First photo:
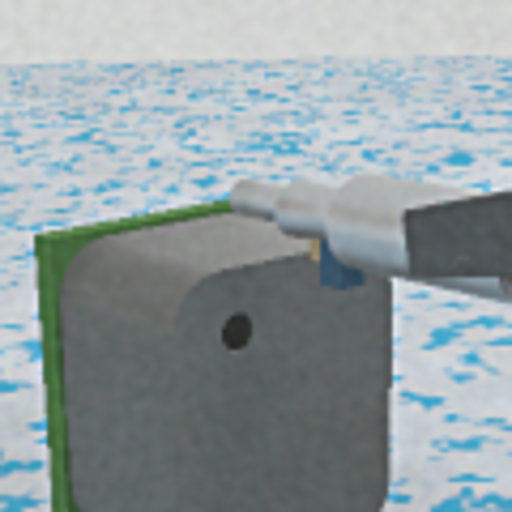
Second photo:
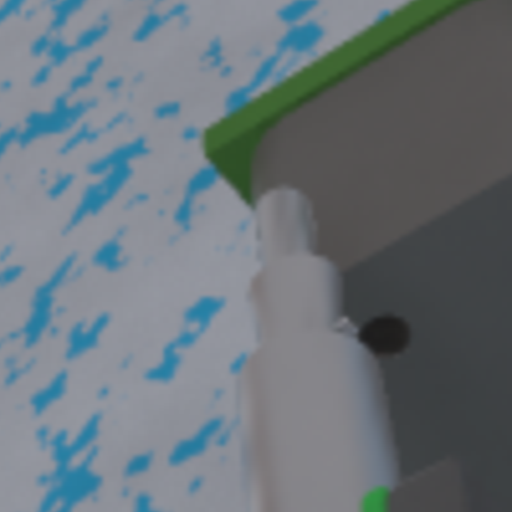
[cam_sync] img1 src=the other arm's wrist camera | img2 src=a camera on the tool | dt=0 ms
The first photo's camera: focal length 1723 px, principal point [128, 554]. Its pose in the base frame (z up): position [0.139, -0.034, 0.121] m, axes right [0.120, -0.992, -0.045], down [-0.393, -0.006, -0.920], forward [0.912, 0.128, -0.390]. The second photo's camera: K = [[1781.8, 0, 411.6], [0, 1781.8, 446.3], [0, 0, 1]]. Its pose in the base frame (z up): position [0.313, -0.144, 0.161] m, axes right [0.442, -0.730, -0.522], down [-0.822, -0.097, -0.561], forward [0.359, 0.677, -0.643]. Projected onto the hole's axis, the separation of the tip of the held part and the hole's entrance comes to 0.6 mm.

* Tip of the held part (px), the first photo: [243, 196]
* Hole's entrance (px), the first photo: [237, 332]
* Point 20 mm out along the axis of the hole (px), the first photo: [323, 361]
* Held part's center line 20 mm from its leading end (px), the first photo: [333, 214]
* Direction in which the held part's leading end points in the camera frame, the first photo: [-0.56, -0.28, 0.78]
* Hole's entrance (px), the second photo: [384, 337]
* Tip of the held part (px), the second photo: [283, 210]
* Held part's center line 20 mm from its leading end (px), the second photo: [302, 342]
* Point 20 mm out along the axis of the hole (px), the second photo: [410, 473]
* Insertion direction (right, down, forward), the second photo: [-0.13, -0.69, 0.71]
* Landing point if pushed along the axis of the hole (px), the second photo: [282, 206]
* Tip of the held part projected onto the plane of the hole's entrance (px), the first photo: [240, 196]
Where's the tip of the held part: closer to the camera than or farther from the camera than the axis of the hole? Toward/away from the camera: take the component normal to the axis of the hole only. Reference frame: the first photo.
Closer
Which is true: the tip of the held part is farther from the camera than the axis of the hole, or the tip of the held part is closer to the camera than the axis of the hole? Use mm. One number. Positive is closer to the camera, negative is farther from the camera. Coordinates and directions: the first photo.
6.6
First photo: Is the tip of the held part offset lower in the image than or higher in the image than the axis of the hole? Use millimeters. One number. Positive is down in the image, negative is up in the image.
-19.0
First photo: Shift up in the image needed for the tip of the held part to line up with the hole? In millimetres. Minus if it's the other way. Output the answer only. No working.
-19.0
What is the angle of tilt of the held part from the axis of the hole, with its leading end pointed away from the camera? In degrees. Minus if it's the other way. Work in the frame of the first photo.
0
